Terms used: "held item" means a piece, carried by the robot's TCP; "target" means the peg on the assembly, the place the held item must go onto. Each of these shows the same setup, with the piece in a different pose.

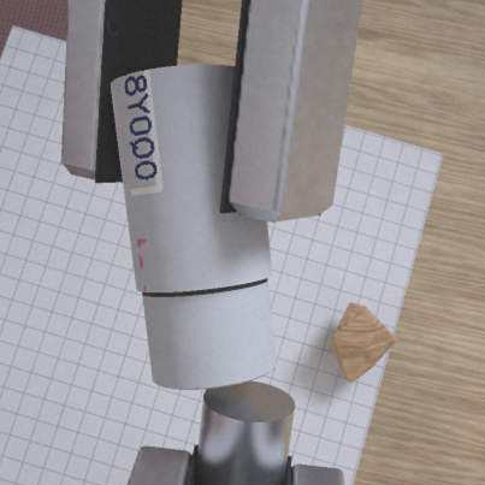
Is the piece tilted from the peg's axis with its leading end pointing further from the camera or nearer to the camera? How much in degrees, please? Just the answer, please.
nearer, 9 degrees
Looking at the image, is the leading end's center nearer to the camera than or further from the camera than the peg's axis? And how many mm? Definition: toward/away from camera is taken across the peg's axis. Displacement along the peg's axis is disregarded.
0 mm
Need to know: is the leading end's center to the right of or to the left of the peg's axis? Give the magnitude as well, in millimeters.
left, 6 mm
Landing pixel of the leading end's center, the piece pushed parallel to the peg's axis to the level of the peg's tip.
(212, 396)
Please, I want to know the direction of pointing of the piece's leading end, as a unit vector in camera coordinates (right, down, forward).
[0.10, 0.99, 0.10]

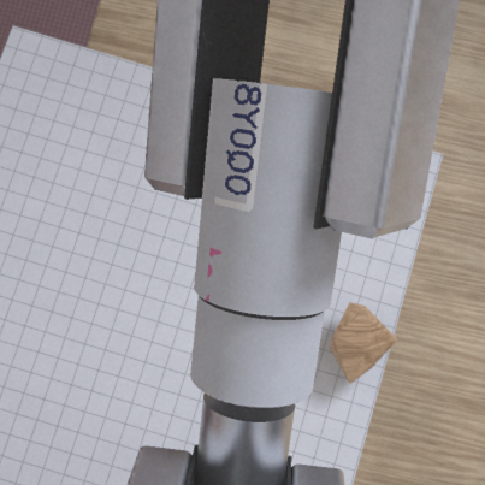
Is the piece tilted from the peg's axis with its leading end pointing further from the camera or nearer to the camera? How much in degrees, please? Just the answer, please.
0 degrees
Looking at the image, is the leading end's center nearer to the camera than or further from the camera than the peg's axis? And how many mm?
0 mm
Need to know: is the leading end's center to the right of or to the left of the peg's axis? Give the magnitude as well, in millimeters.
0 mm
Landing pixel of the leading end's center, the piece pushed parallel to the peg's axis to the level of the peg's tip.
(249, 399)
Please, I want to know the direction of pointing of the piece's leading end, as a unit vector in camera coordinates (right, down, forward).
[-0.12, 0.96, 0.24]

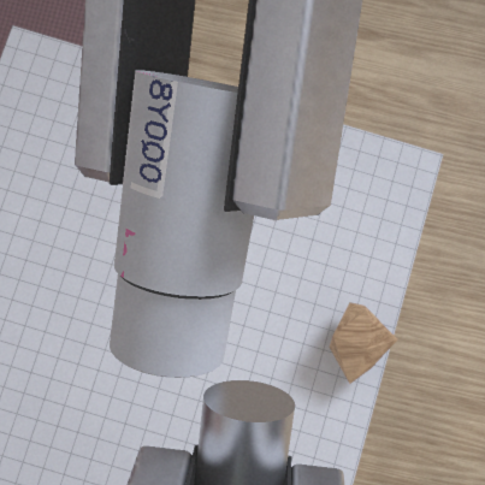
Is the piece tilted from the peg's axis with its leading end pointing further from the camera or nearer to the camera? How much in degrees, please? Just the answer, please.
further, 3 degrees
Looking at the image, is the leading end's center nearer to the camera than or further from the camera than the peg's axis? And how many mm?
further, 10 mm
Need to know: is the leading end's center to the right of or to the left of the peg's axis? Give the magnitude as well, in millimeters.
left, 15 mm
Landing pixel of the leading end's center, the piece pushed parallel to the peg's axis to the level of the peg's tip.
(166, 366)
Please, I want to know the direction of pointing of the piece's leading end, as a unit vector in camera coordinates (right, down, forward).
[-0.18, 0.94, 0.29]

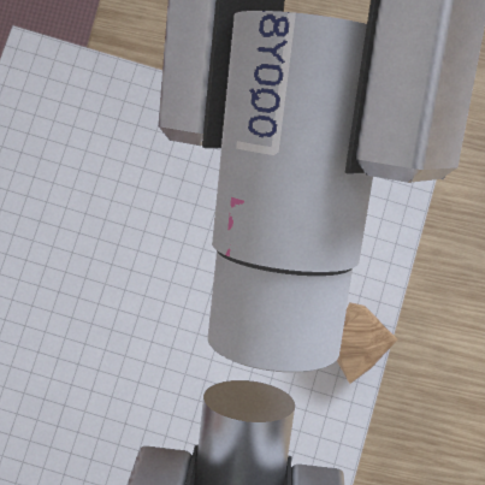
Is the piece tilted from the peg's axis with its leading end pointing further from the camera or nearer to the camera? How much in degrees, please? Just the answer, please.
0 degrees
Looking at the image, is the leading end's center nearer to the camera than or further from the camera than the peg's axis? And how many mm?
nearer, 5 mm
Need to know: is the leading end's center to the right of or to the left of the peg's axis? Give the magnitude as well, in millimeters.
right, 3 mm
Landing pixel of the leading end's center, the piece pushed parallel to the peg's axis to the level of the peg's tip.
(263, 417)
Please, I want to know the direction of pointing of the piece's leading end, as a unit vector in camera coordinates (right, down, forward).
[-0.12, 0.96, 0.24]

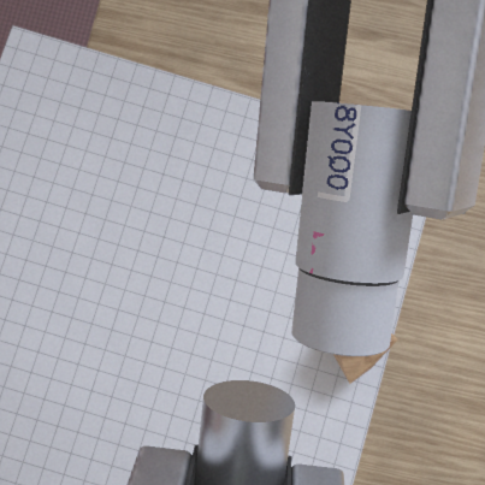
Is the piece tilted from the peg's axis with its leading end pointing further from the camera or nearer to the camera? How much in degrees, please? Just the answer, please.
nearer, 1 degree
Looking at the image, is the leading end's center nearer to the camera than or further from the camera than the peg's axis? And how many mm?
further, 29 mm
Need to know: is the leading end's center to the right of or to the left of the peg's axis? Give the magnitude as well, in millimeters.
right, 15 mm
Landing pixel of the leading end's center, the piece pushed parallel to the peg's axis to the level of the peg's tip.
(338, 351)
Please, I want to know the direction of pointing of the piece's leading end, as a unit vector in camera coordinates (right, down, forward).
[-0.10, 0.97, 0.22]
